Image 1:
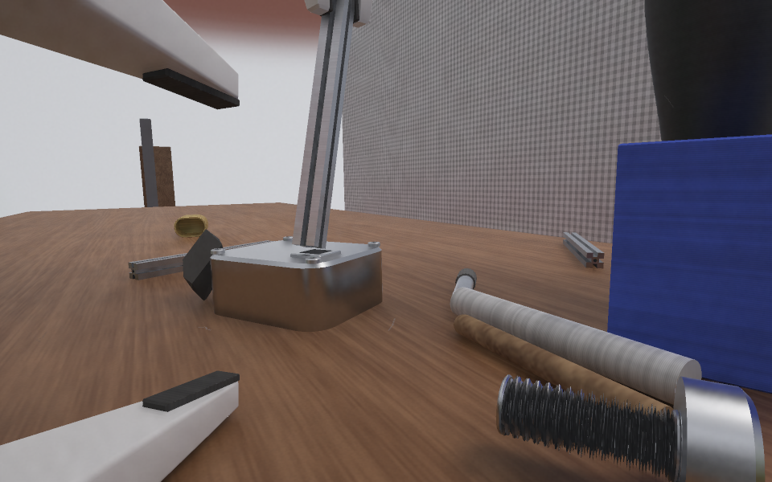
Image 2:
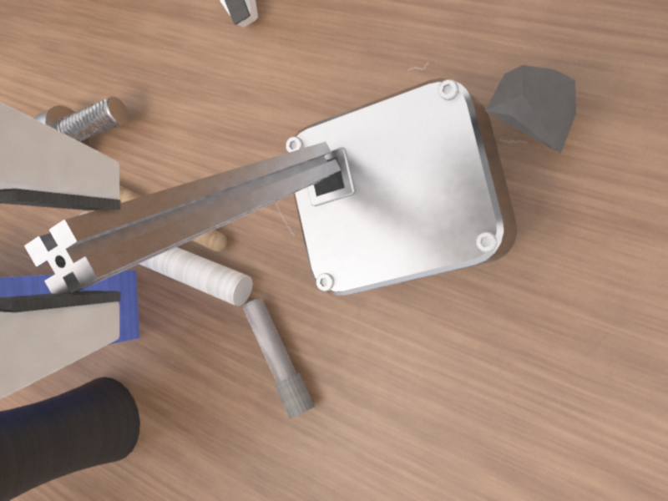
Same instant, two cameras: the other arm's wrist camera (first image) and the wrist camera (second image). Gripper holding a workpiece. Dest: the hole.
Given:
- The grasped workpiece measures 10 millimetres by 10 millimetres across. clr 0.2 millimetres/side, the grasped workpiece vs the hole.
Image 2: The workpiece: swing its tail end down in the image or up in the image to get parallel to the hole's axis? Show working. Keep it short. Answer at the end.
Tip at [320, 162]
50 mm back along its center line: [244, 191]
If it were straight, that would be at [228, 139]
The difference has a component of 47.1 px down in the image
At about 4.16 px/mm, that's 47.1 / 4.16 = 11.3 mm
Its tail end leans asin(11.3 / 50) = 13° that way, so its tip points up in the image
Final answer: Up
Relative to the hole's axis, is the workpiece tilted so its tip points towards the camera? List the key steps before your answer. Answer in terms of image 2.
Tip at [320, 162]
50 mm back along its center line: [244, 191]
If it were straight, that would be at [228, 139]
The difference has a component of 22.9 px towards the camera
At about 3.47 px/mm, that's 22.9 / 3.47 = 6.6 mm
Its tail end leans asin(6.6 / 50) = 8° that way, so its tip points away from the camera
Final answer: No
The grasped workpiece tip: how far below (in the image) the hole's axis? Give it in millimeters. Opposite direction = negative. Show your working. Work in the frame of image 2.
Tip at [320, 162], hole at [326, 176]
Gap along the axis ≈ 2.7 mm
Pushed straight in, it lands at [324, 163]
Its miss has a component of 12.0 px up in the image
Scale that way ≈ 3.17 px/mm
Offset = 12.0 / 3.17 = 3.8 mm
Final answer: -3.8
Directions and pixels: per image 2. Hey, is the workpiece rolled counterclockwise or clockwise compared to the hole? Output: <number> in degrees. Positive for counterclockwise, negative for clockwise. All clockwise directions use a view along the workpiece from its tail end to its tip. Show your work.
Across its tip, its midline runs from [313, 148] to [327, 177]
Matched to the hole, that would run from [315, 147] to [325, 178]
So it's rolled about 10° counterclockwise
Final answer: 10
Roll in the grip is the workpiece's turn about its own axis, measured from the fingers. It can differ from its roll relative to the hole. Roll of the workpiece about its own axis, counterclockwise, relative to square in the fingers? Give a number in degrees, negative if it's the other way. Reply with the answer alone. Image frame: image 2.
24
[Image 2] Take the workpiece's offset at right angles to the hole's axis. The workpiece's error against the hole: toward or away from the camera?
Away
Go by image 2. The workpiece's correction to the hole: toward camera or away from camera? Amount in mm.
Toward camera, 1.9 mm.
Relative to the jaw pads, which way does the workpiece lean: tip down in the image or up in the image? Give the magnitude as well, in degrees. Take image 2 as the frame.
15 degrees up
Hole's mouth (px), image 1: [316, 251]
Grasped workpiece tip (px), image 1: [309, 246]
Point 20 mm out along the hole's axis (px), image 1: [314, 203]
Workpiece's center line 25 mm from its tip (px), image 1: [316, 186]
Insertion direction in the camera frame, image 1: [0.01, 0.99, 0.13]
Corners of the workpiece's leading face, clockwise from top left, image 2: [300, 155], [325, 141], [340, 169], [315, 184]
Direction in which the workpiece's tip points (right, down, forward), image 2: [0.35, -0.27, 0.90]
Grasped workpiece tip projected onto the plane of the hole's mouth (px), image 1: [309, 253]
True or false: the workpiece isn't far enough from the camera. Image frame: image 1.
True
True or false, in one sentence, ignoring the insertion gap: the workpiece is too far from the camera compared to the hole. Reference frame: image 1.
False, it is not too far from the camera.
